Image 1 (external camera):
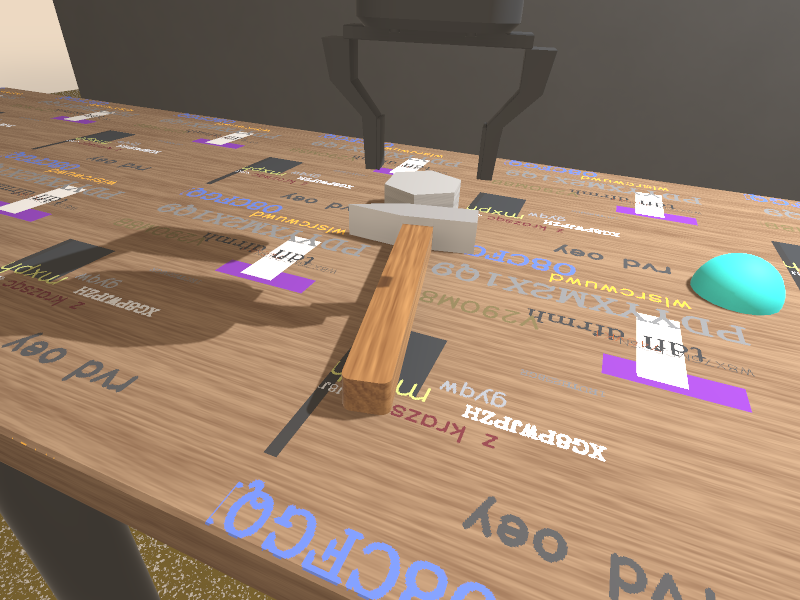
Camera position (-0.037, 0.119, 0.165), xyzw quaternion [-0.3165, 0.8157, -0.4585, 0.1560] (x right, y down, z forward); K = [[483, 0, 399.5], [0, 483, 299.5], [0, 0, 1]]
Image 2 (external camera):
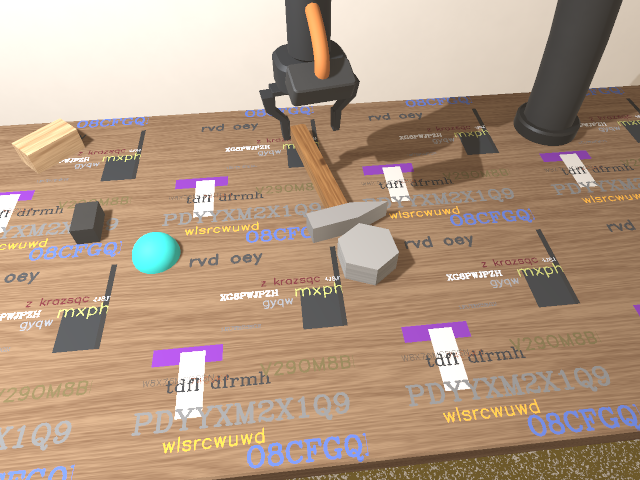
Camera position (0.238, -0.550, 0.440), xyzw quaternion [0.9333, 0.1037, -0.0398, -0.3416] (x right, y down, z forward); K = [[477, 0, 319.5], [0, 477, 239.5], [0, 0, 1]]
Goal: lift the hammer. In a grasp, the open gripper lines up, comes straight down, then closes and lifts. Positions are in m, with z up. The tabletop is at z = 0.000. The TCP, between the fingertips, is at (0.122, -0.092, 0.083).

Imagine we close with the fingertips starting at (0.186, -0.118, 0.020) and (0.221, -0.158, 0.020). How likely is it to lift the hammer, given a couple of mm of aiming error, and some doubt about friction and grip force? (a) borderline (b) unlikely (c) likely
a
